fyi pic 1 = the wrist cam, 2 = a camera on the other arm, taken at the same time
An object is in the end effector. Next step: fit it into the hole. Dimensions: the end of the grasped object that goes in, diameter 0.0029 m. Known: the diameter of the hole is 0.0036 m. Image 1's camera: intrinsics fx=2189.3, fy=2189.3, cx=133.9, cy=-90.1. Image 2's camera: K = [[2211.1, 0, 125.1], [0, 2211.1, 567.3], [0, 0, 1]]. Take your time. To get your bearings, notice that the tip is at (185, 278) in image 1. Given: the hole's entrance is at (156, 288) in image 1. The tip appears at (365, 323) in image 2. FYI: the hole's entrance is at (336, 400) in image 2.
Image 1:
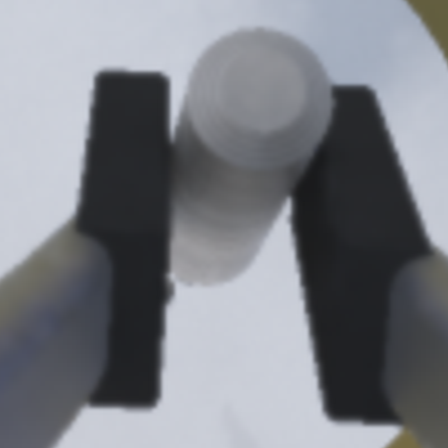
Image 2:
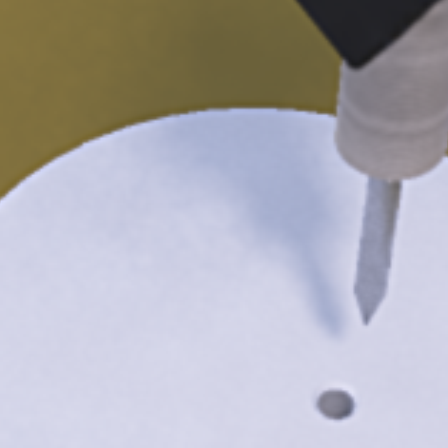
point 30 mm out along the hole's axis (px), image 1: (165, 232)
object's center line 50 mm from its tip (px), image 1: (238, 151)
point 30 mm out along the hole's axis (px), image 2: (363, 181)
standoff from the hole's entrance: 0.97 cm
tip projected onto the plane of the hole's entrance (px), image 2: (356, 388)
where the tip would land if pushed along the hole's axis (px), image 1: (181, 294)
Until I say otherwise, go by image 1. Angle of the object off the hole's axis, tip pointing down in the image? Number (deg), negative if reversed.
1
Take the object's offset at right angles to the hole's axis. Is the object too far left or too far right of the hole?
right
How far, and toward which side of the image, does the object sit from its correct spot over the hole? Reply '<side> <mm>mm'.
right 2.4mm
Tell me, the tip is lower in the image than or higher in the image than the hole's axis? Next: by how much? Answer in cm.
lower, 0.06 cm
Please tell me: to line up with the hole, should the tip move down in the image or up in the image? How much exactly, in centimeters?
up, 0.06 cm
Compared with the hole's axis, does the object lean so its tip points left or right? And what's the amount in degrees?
left, 2°
